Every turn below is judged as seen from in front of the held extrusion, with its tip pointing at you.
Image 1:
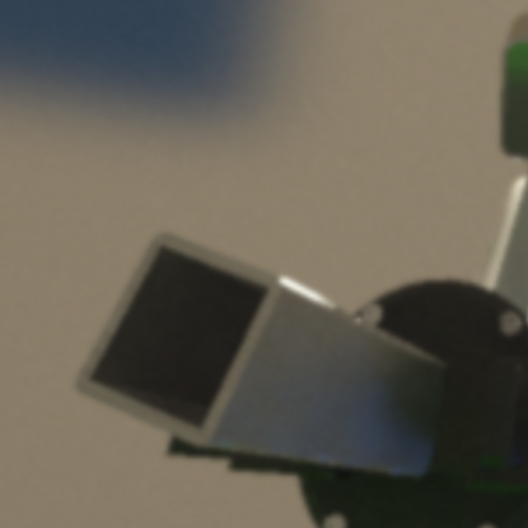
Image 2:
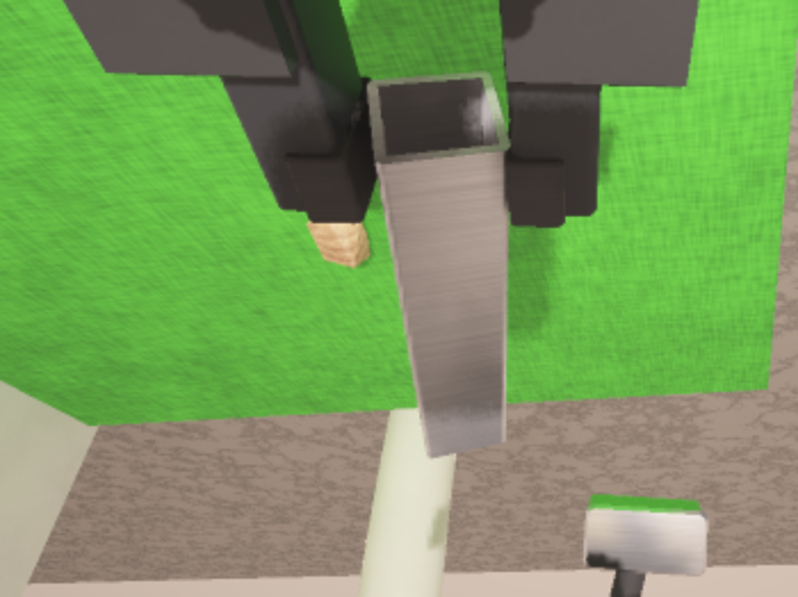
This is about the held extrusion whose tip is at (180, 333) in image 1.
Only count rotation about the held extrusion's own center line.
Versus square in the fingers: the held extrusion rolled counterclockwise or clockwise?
Clockwise
